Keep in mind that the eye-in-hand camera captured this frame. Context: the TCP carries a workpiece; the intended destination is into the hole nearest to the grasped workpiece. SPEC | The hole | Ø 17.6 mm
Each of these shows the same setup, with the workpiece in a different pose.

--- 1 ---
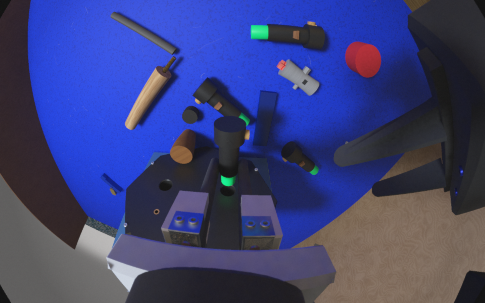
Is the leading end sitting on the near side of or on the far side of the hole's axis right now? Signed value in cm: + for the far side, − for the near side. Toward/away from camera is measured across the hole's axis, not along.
0.51
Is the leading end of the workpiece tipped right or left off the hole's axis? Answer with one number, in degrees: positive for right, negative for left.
0
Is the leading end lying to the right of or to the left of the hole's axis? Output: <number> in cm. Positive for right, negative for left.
0.03
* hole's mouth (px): (227, 190)
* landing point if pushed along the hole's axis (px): (228, 186)
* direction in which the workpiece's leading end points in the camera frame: [-0.07, 0.77, 0.64]

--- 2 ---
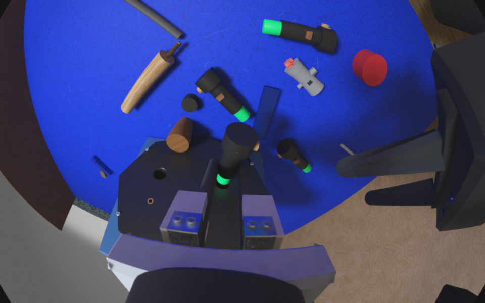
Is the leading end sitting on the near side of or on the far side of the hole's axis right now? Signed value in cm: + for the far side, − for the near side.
0.21
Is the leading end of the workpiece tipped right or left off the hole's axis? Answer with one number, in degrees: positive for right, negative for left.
-7
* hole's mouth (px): (222, 182)
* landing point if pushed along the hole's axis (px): (223, 181)
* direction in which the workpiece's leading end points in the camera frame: [-0.29, 0.62, 0.73]

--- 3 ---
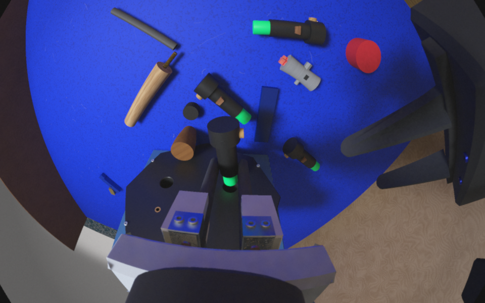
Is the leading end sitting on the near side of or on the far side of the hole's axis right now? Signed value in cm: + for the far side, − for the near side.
0.39
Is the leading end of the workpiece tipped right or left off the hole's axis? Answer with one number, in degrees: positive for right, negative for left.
7
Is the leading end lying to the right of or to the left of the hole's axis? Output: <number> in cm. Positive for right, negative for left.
0.04
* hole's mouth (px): (230, 186)
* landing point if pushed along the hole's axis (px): (230, 184)
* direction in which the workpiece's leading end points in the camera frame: [0.05, 0.76, 0.64]

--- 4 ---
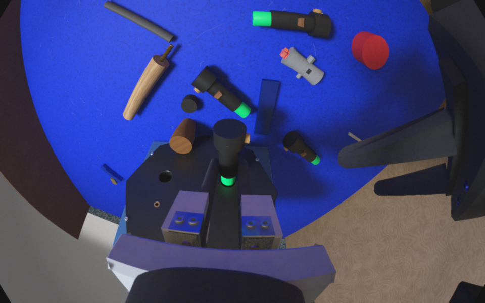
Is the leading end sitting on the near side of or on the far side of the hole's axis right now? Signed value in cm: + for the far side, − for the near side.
0.02
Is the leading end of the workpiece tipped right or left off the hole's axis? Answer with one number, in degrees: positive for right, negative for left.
0
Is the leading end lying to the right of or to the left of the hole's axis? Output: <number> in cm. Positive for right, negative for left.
0.00
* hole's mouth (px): (228, 181)
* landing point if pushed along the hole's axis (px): (228, 180)
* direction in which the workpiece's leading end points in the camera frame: [-0.08, 0.70, 0.71]

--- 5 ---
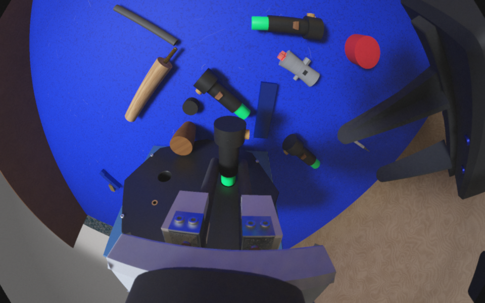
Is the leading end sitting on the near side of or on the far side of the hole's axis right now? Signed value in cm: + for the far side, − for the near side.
0.00
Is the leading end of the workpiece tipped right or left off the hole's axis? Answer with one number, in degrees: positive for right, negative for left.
0
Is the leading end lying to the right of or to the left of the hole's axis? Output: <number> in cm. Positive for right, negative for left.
0.00
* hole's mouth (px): (228, 181)
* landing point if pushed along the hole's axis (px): (228, 181)
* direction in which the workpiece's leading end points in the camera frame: [-0.07, 0.77, 0.63]

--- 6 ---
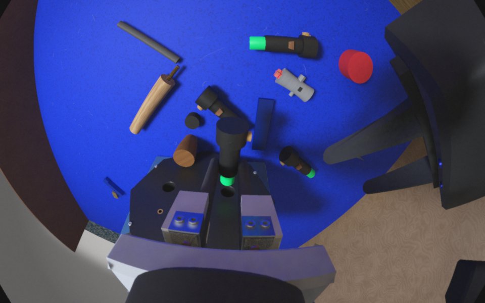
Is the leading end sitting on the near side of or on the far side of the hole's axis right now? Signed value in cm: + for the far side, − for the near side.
-0.12
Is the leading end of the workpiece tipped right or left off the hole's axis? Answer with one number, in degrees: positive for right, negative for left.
-3
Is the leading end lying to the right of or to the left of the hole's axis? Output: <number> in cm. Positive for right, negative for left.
-0.12
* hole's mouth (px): (228, 191)
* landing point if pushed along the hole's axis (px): (227, 192)
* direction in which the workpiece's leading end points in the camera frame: [-0.12, 0.75, 0.65]
